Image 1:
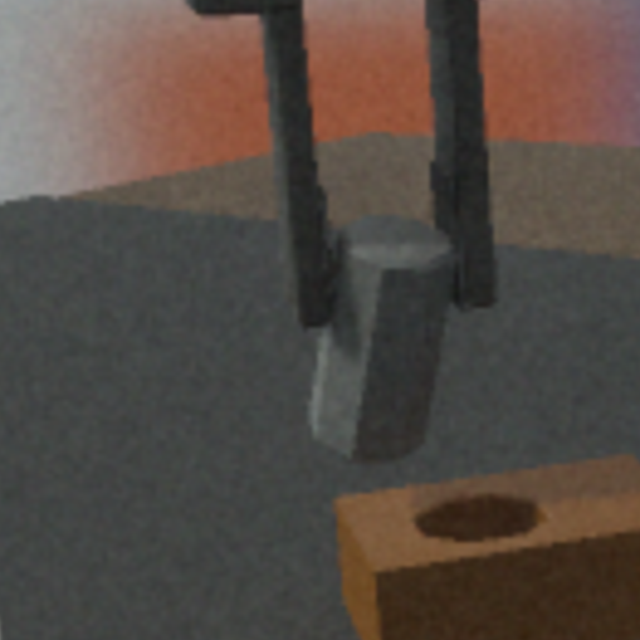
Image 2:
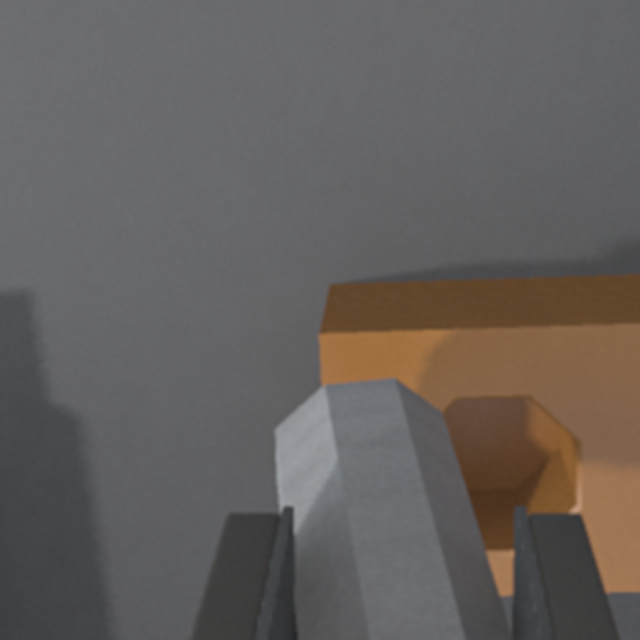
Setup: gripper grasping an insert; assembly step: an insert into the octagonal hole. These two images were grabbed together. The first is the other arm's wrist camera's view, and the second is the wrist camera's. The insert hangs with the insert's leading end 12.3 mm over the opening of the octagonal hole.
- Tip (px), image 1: x=365, y=435
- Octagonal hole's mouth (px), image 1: x=480, y=516
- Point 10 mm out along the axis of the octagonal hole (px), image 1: x=476, y=456
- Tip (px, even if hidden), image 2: x=358, y=440
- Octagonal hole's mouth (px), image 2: x=494, y=478
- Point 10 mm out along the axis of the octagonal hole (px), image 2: x=501, y=522
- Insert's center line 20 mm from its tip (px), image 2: x=389, y=590
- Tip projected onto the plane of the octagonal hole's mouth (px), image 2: x=362, y=392
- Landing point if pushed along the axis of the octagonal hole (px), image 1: x=371, y=508

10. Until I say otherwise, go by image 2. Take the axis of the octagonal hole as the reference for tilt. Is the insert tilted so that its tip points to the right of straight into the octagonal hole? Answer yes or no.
no

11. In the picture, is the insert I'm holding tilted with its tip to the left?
Yes

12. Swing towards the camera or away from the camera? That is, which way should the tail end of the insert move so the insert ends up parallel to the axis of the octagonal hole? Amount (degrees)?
Towards, 17°

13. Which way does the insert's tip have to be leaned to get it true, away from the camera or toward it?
Away

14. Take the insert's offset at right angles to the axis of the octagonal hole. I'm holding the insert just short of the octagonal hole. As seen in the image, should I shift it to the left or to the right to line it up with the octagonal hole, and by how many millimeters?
To the right, 15 mm

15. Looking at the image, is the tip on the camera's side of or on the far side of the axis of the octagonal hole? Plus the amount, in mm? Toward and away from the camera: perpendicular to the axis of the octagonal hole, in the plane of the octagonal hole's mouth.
Camera's side, 12 mm

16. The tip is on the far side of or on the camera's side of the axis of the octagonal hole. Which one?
Camera's side

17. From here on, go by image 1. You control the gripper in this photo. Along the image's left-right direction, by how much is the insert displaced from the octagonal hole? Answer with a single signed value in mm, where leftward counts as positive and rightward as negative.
+17 mm

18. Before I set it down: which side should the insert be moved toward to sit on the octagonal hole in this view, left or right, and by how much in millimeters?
Right, 17 millimeters

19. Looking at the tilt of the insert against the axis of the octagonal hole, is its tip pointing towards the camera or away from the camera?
Away
